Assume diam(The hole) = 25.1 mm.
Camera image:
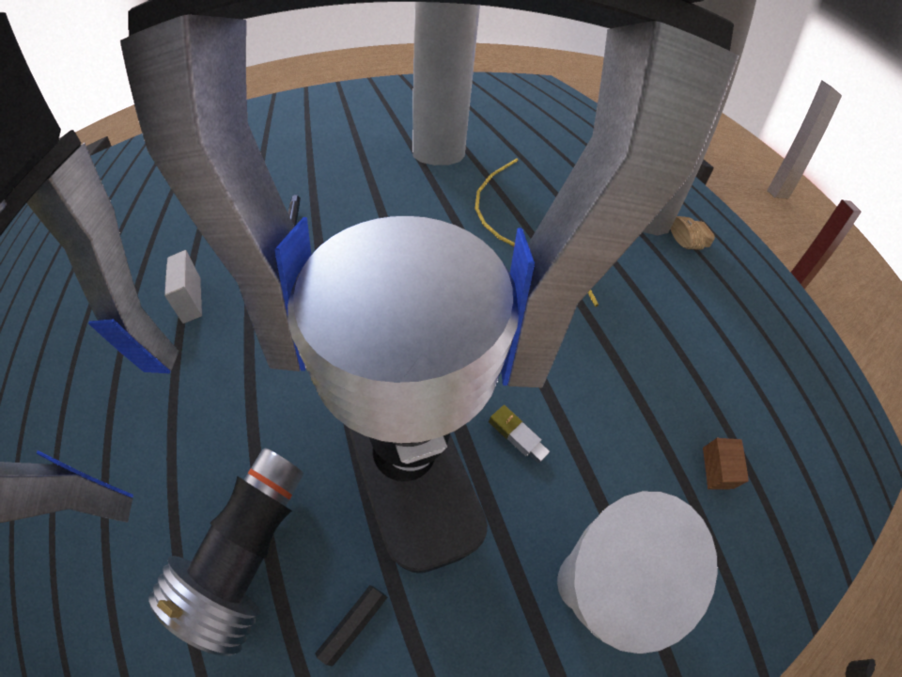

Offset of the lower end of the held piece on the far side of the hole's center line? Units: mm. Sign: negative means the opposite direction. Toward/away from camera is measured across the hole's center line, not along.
+2.2
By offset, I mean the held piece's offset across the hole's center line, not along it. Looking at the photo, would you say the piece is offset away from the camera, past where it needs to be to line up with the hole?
Yes
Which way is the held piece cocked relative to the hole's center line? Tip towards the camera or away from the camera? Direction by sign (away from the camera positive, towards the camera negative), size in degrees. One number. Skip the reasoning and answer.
+1.4
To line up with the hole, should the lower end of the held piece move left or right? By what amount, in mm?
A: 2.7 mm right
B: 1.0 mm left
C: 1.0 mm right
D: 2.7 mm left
D
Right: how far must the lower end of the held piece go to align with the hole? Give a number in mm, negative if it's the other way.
-2.7
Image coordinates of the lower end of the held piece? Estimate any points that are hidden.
(410, 444)
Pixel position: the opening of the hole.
(404, 451)
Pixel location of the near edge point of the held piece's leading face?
(413, 469)
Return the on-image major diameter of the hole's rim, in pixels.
63
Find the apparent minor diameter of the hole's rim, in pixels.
59
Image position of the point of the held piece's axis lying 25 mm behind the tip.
(408, 420)
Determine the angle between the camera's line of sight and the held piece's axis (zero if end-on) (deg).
19.0
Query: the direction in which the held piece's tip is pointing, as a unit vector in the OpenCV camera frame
[-0.08, 0.57, 0.81]
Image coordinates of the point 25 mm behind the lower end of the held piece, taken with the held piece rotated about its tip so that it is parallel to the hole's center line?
(407, 419)
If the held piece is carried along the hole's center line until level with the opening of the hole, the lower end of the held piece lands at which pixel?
(410, 445)
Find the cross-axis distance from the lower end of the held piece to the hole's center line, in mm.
3.4
